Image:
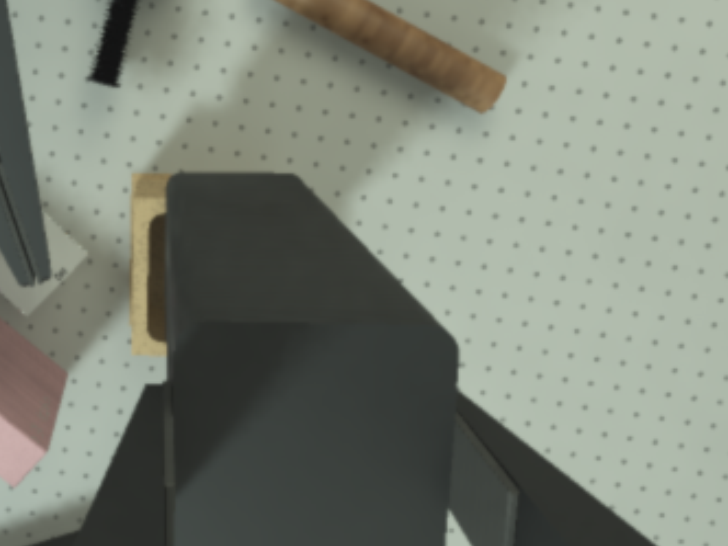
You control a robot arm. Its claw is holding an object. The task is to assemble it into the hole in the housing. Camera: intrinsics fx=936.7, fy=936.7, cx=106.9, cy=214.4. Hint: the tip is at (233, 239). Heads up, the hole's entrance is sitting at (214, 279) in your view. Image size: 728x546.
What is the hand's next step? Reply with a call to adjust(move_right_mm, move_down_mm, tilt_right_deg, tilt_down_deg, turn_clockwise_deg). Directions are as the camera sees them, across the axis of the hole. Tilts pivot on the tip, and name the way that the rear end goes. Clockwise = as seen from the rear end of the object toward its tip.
adjust(-5.1, 13.7, 0, 0, 1)
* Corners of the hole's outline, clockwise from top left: (148, 212), (285, 215), (279, 345), (146, 342)
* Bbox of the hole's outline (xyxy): [146, 212, 285, 345]
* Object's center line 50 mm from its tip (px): (248, 283)
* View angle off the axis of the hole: 15.4°
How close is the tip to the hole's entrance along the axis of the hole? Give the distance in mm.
Can't tell exactly at this size: roughly 0 to 27 mm. A closer look would help.
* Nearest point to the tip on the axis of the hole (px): (215, 283)
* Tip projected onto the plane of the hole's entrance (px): (232, 236)
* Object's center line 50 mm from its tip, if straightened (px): (248, 283)
